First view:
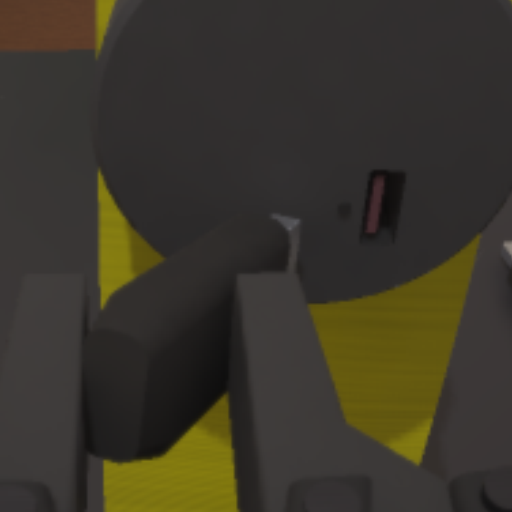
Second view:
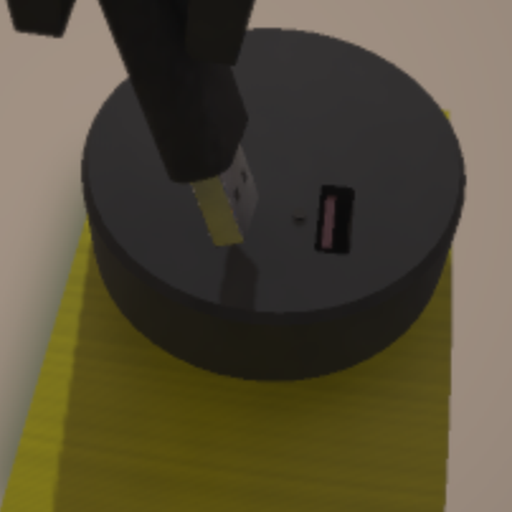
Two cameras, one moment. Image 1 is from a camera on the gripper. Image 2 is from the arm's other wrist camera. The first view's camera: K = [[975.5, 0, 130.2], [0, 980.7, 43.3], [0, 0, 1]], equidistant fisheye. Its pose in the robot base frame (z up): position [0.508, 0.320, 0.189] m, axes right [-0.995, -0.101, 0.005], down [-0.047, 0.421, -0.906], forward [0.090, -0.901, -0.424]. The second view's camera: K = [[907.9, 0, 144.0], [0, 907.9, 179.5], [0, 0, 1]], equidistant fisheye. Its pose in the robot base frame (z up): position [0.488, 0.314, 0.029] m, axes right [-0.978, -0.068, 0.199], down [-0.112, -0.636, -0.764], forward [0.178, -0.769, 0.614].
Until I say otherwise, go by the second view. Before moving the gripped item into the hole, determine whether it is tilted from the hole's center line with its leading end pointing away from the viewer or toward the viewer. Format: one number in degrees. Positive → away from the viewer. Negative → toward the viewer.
-21
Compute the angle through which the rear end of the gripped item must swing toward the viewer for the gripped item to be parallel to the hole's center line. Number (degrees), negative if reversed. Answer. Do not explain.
21
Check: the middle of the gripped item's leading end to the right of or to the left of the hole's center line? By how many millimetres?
14.1 mm left
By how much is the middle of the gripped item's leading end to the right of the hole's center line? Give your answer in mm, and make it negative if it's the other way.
-14.1
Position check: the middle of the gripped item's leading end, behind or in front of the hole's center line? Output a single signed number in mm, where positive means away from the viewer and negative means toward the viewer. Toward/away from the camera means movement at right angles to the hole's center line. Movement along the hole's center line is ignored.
-5.5
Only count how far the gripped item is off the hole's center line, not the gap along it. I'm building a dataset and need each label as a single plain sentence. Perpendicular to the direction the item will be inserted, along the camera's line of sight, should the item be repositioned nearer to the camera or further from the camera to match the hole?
It should be repositioned further from the camera.
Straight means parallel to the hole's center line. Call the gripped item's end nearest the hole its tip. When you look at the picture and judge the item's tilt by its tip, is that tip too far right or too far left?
The tip is too far right.
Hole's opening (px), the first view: (382, 208)
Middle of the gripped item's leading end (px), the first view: (281, 257)
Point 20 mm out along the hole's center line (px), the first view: (400, 300)
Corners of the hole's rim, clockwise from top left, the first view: (369, 169), (407, 171), (394, 246), (358, 244)
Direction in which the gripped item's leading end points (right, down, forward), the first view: [0.45, -0.06, 0.89]
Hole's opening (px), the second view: (335, 218)
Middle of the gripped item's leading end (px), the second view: (237, 221)
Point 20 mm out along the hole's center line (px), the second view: (349, 127)
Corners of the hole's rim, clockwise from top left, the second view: (321, 184), (355, 187), (349, 255), (314, 251)
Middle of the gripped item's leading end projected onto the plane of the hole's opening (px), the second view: (237, 239)
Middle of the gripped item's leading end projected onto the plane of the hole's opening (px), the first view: (280, 239)
